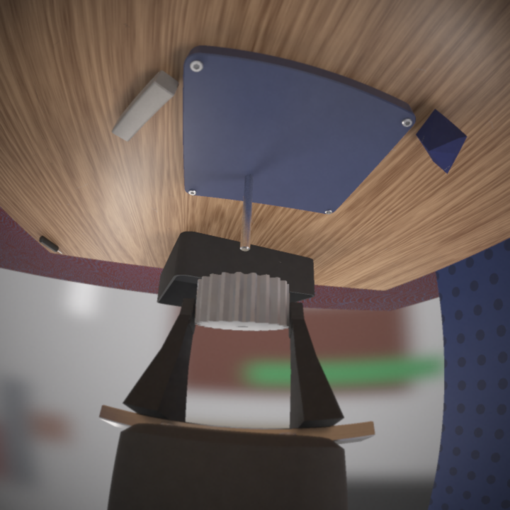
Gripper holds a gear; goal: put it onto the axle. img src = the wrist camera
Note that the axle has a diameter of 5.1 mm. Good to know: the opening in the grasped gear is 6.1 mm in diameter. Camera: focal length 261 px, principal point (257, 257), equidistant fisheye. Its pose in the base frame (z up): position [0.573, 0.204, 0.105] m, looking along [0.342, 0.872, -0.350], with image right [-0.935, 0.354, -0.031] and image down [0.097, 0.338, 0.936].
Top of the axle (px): (245, 249)
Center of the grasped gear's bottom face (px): (243, 285)
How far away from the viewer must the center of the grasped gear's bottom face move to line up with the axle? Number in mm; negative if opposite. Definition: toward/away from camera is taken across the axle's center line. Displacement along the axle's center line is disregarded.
-0.2
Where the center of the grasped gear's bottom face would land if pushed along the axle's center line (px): (245, 249)
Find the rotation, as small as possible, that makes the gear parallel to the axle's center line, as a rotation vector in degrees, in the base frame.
[0, 0, 0]
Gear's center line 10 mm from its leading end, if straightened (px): (242, 305)
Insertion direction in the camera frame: [0.03, -0.94, 0.35]
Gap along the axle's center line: 18.7 mm
